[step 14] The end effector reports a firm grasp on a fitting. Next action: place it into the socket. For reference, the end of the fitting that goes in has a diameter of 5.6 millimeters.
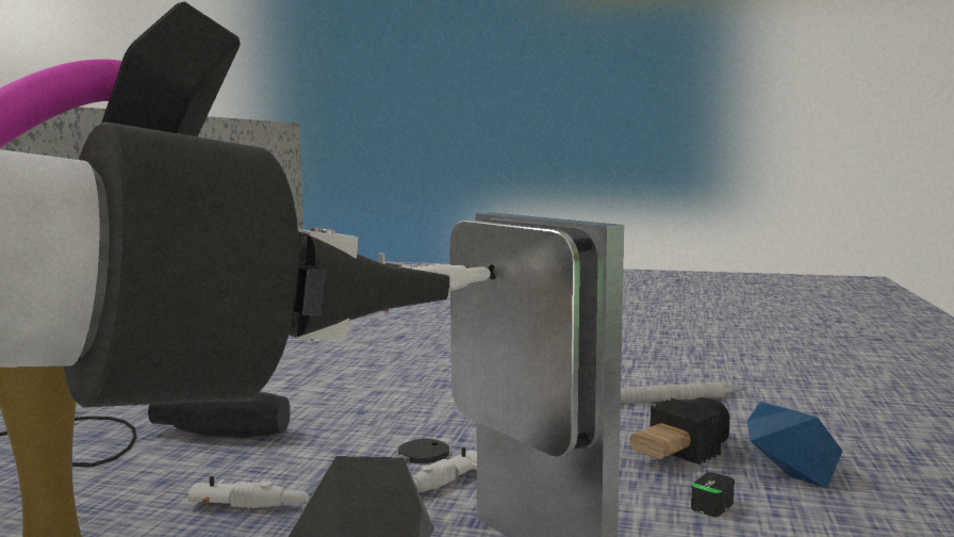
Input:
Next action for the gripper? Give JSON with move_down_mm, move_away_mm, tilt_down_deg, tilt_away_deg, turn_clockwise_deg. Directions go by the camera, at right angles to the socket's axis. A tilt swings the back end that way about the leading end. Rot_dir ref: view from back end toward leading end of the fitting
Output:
{"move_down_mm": -0.1, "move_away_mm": 0.0, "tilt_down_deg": 0, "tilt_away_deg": 0, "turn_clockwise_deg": 0}
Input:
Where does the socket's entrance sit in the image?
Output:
(492, 272)
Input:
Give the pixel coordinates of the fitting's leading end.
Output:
(487, 273)
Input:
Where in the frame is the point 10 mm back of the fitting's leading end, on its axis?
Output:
(467, 275)
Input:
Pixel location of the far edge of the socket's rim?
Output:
(487, 272)
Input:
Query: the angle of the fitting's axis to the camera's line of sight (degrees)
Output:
53
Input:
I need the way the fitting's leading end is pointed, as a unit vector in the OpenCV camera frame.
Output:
[0.80, -0.09, 0.59]
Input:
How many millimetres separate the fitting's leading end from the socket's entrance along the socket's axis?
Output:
2.5 mm
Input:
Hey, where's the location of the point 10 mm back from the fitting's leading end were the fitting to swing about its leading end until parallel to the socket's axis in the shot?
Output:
(467, 275)
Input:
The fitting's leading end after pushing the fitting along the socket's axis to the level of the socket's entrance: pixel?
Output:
(492, 272)
